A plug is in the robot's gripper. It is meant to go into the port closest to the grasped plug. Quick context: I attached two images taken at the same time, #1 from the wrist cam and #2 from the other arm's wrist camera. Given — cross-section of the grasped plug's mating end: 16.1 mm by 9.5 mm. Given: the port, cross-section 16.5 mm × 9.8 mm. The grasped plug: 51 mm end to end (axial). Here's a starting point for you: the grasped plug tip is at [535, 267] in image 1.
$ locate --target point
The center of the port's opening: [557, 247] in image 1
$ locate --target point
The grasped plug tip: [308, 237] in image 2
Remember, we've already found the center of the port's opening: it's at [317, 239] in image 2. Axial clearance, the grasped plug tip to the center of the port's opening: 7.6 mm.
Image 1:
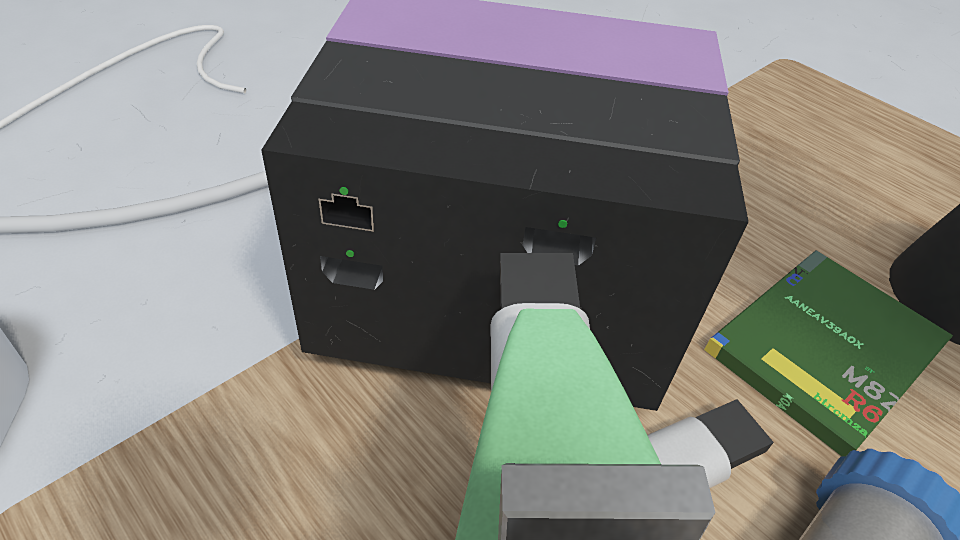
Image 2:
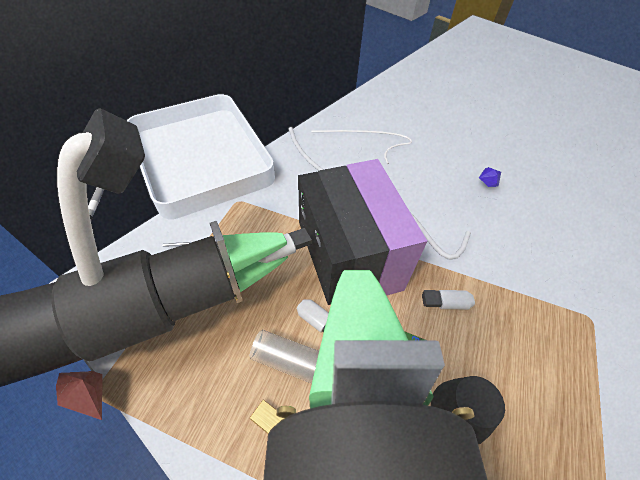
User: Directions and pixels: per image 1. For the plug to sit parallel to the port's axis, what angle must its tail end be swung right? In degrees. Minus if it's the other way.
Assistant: -8
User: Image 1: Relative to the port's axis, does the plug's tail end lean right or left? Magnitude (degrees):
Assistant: 8 degrees right
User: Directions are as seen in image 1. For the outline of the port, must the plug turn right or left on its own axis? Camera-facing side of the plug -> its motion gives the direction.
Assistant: right
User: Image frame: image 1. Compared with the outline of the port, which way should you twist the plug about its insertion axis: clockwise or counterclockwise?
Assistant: Twist it clockwise.
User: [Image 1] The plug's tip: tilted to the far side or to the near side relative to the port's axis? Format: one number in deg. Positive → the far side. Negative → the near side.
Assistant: 0
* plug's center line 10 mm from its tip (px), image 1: [537, 299]
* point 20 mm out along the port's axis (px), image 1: [551, 311]
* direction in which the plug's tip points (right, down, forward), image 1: [0.01, -0.72, 0.70]
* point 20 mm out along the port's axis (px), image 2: [296, 244]
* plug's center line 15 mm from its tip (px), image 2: [293, 242]
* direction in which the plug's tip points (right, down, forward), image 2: [0.90, -0.32, 0.28]
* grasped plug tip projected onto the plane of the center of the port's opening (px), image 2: [316, 235]
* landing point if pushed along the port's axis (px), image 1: [538, 244]
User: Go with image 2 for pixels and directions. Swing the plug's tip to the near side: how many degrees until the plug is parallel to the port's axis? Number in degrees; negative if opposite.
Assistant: +5
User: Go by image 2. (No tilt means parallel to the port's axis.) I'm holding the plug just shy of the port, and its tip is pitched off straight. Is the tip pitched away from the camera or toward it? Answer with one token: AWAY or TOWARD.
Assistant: AWAY
